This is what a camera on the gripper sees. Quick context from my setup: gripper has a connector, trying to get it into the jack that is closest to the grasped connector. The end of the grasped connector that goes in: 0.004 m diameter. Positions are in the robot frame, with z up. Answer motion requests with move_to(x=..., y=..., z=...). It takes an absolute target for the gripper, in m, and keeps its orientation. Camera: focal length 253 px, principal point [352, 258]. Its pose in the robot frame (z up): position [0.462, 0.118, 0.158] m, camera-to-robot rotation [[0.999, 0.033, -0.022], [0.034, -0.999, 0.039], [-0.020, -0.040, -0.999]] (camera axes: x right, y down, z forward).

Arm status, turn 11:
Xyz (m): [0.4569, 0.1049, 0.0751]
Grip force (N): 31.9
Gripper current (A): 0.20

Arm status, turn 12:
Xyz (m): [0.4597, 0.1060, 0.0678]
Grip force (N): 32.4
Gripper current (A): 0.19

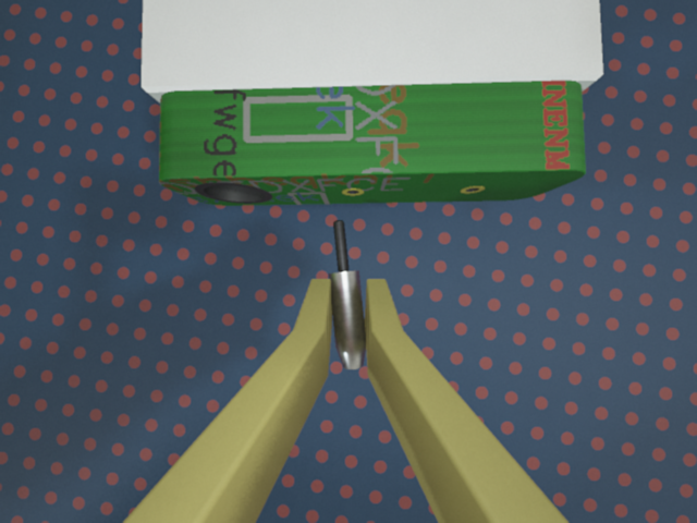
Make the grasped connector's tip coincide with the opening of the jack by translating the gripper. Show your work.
Now at [0.4597, 0.1060, 0.0678]
Move by [0.0048, 0.0098, 0.0018]
x: 0.4597 + 0.0048 = 0.4645
y: 0.1060 + 0.0098 = 0.1158
z: 0.0678 + 0.0018 = 0.0696
=> move_to(x=0.4645, y=0.1158, z=0.0696)
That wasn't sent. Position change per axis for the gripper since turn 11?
[0.0028, 0.0011, -0.0073]
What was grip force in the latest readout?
32.4 N
